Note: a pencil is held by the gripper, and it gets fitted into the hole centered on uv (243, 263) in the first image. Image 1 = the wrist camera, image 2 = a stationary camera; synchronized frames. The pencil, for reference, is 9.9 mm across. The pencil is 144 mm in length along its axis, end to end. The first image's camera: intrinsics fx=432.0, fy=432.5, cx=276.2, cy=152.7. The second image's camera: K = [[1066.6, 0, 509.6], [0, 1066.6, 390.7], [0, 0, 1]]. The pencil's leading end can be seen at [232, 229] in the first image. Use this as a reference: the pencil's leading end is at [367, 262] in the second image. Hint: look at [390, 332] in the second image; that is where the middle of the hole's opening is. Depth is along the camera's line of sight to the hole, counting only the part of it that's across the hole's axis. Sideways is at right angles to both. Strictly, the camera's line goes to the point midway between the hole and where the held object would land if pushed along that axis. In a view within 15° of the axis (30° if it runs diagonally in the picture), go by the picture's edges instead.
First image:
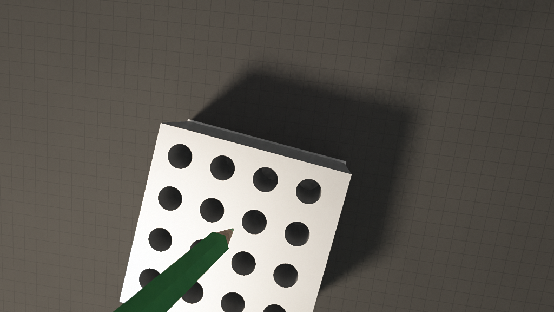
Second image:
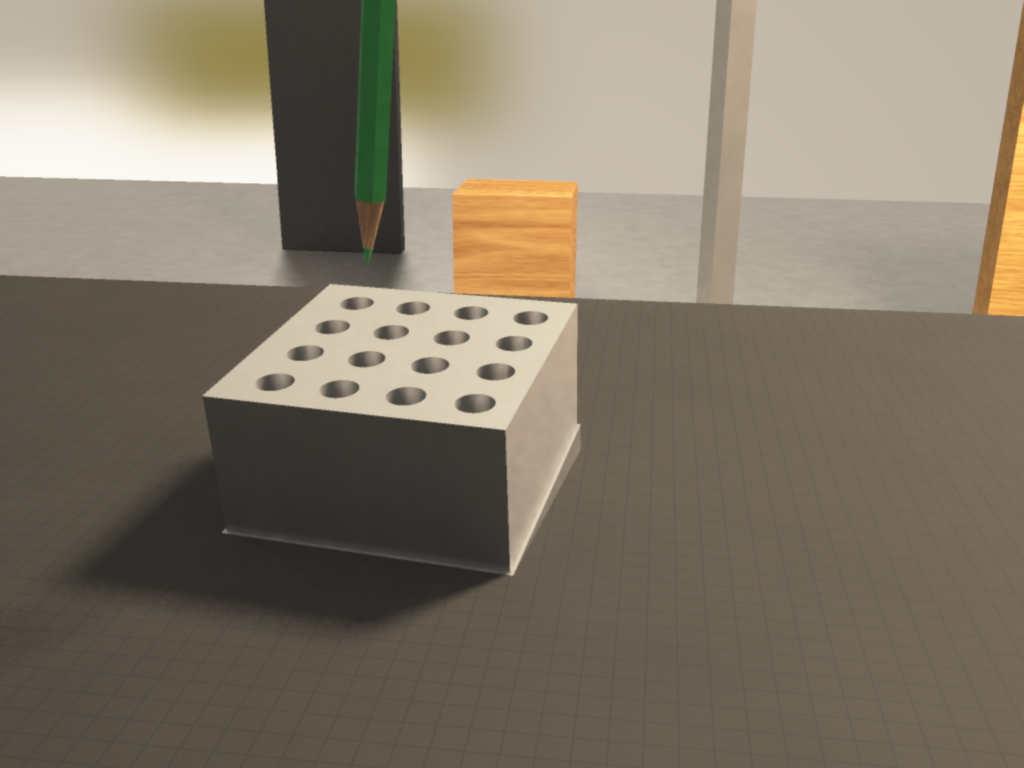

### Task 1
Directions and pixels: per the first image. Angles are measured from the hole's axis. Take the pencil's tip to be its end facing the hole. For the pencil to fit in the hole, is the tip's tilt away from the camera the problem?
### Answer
No
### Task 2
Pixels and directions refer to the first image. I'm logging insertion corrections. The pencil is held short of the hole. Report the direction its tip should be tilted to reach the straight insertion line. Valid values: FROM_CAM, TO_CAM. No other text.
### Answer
FROM_CAM
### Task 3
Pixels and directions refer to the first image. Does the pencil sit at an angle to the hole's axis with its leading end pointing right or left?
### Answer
Right
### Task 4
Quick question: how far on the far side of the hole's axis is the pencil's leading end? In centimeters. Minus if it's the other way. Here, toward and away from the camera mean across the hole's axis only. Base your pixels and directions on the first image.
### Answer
-2.42
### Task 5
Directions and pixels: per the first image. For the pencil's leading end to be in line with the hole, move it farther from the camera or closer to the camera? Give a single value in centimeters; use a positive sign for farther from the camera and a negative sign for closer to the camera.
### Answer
2.42
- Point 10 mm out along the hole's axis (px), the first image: [240, 270]
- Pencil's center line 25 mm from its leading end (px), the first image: [211, 248]
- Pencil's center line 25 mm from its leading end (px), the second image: [370, 181]
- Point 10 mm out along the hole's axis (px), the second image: [388, 305]
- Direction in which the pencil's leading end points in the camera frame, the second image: [-0.10, 0.89, 0.44]
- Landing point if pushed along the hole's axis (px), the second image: [377, 366]
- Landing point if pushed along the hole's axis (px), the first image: [245, 210]
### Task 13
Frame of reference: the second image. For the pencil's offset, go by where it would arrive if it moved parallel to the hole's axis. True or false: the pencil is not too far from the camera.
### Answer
True
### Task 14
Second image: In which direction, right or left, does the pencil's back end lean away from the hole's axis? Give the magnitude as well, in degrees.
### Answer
7° right
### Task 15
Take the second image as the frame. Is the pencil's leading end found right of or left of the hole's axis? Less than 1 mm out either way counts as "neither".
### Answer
Left
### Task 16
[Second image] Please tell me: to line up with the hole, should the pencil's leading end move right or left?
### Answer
Right
